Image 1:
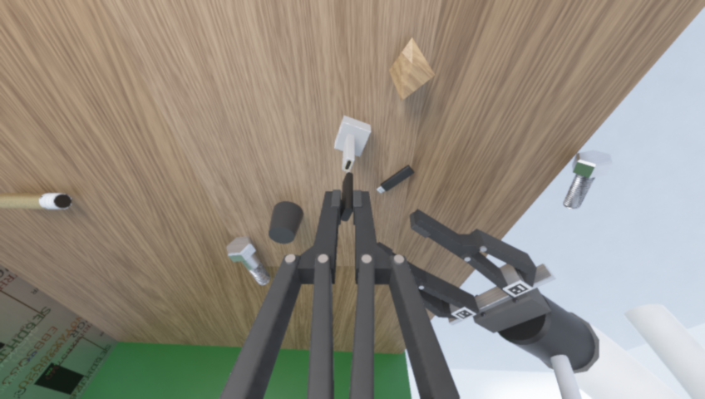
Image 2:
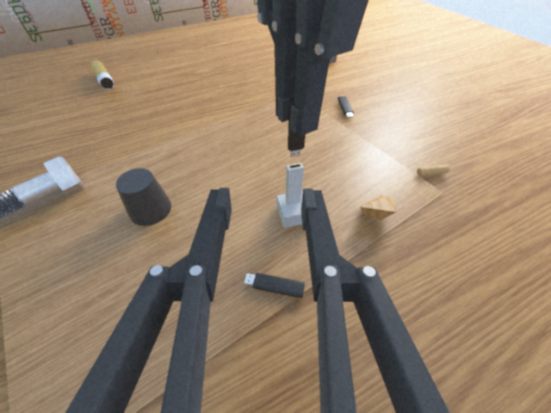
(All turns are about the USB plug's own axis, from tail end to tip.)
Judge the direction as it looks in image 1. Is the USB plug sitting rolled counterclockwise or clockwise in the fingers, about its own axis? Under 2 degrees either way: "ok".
Clockwise

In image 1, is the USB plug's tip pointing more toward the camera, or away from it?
Away

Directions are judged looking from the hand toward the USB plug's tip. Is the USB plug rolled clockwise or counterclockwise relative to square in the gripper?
Clockwise
